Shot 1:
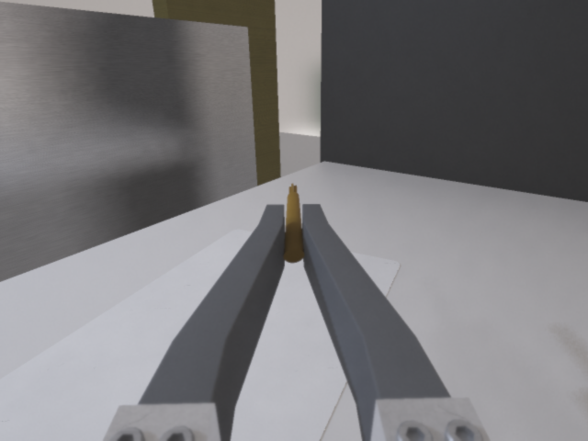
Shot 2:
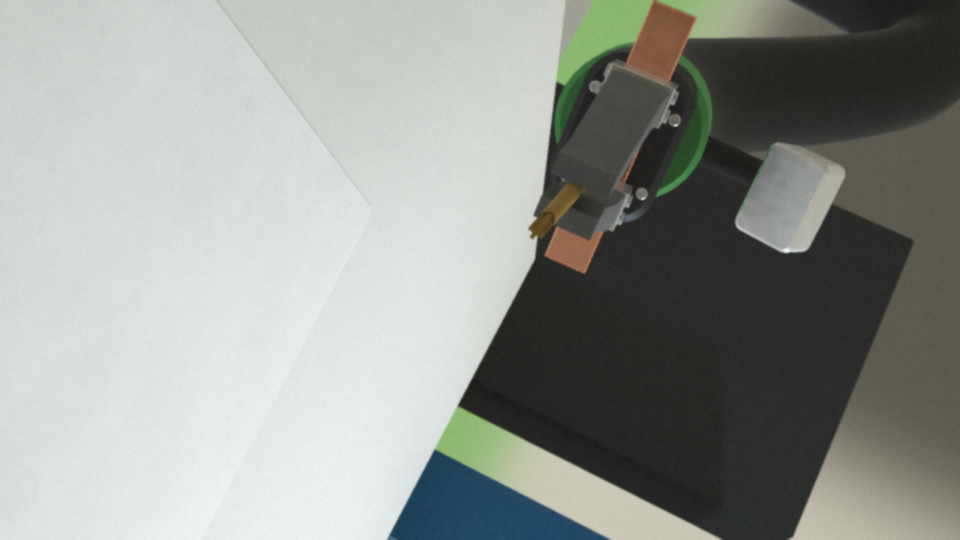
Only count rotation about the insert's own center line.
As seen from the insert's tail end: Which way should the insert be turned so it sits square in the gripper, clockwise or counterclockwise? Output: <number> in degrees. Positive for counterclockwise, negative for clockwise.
-13

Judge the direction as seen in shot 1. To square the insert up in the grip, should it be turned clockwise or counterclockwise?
clockwise

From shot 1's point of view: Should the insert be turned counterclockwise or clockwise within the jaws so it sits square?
clockwise
